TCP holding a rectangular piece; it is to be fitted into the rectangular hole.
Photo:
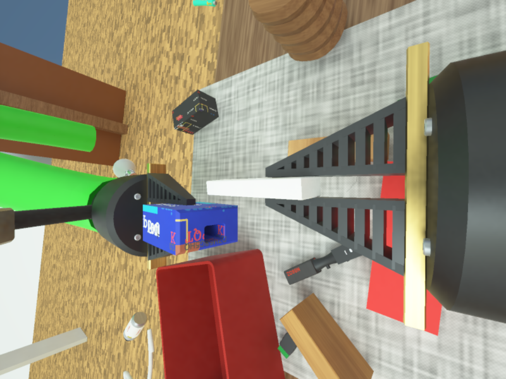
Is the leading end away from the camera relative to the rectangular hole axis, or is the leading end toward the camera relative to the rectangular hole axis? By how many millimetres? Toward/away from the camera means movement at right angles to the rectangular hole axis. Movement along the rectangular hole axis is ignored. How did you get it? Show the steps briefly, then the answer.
Leading end at x=216, y=186, rectangular hole at x=215, y=232
Gap along the axis ≈ 1.1 mm
Pushed straight in, it lands at x=215, y=186
Its miss has a component of 6.6 px toward the camera
Scale that way ≈ 1.3 px/mm
Offset = 6.6 / 1.3 = 5.1 mm
So: toward, 5.1 mm
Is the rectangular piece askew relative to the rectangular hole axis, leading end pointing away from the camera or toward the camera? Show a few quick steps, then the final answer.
Leading end at x=216, y=186
50 mm back along its center line: x=274, y=187
If it were straight, that would be at x=279, y=187
The difference has a component of 5.3 px toward the camera
At about 1.39 px/mm, that's 5.3 / 1.39 = 3.8 mm
Its back end leans asin(3.8 / 50) = 4° that way, so its leading end points away from the camera
So: away
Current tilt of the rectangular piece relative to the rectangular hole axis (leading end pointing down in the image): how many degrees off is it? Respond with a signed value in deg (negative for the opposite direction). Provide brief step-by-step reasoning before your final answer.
Leading end at x=216, y=186
50 mm back along its center line: x=274, y=187
If it were straight, that would be at x=279, y=187
The difference has a component of 1.2 px down in the image
At about 2.13 px/mm, that's 1.2 / 2.13 = 0.6 mm
Its back end leans asin(0.6 / 50) = 1° that way, so its leading end points up in the image
So: -1
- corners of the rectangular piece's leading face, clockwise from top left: x=206, y=180, x=224, y=179, x=225, y=192, x=207, y=194
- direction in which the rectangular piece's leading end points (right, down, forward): [-0.65, -0.01, 0.76]
